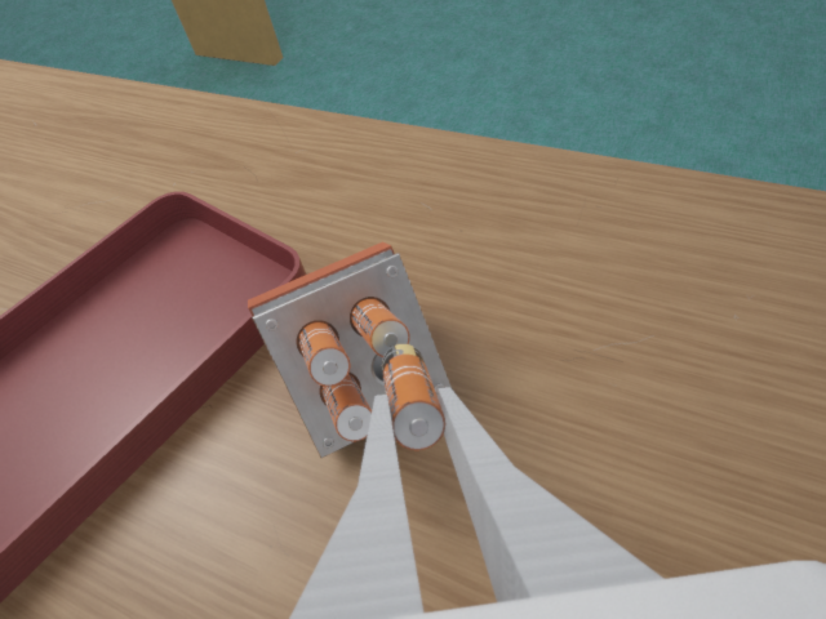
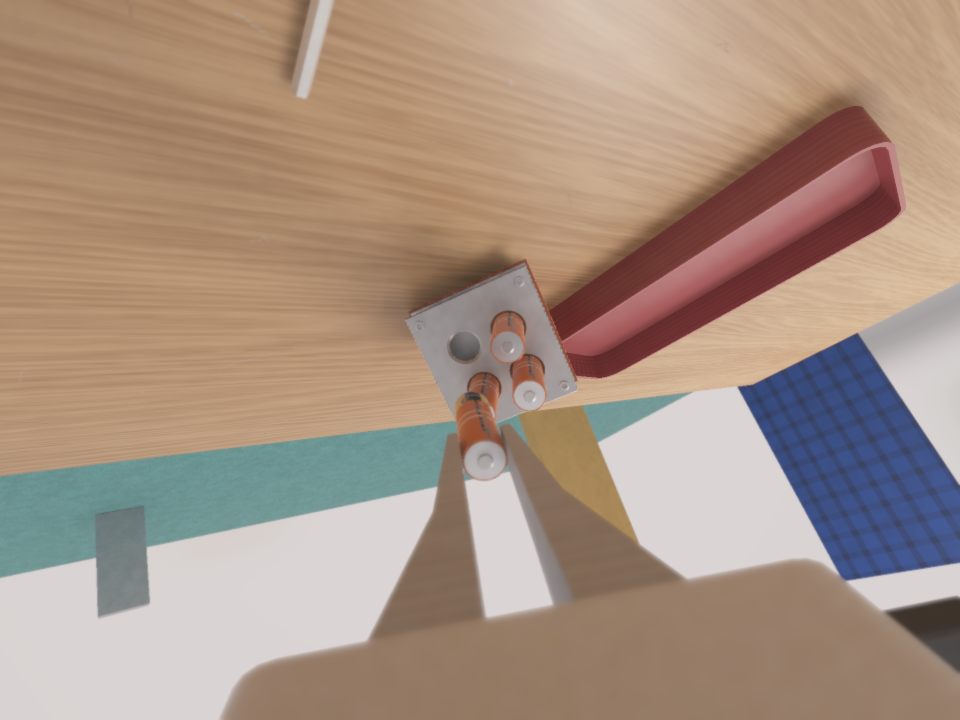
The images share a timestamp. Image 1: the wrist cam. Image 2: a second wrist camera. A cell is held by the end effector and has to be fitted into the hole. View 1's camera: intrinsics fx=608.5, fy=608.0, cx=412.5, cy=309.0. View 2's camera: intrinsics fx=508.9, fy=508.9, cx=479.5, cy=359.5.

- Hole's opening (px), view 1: (391, 366)
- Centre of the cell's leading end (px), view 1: (402, 363)
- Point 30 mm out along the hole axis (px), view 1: (409, 389)
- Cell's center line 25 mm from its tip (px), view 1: (409, 390)
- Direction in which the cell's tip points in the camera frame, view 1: [-0.10, -0.24, 0.97]
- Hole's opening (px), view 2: (464, 347)
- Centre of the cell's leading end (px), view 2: (471, 408)
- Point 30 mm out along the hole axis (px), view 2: (458, 364)
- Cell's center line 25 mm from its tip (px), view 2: (477, 430)
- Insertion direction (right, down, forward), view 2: [0.06, -0.28, 0.96]
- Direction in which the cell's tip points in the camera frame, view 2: [-0.10, -0.24, 0.97]
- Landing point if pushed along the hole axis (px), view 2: (478, 375)
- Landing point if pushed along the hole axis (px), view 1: (376, 333)
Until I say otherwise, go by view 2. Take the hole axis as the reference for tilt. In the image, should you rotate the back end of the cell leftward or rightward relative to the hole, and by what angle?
Leftward, 8°
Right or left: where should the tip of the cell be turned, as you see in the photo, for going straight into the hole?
right
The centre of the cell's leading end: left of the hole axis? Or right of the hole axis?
Right
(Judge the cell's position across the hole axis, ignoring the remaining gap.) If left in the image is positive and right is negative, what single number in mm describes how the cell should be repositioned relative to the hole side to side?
+10.3 mm
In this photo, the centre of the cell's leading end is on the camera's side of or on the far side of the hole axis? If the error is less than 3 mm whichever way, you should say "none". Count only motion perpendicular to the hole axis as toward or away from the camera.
Far side
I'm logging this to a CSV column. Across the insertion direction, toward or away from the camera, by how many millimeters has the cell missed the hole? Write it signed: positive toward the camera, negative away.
-11.8
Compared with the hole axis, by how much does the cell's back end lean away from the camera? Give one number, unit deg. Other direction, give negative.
-5
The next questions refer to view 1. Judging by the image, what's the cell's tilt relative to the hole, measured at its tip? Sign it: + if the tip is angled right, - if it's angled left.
9°
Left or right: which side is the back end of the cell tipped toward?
Left
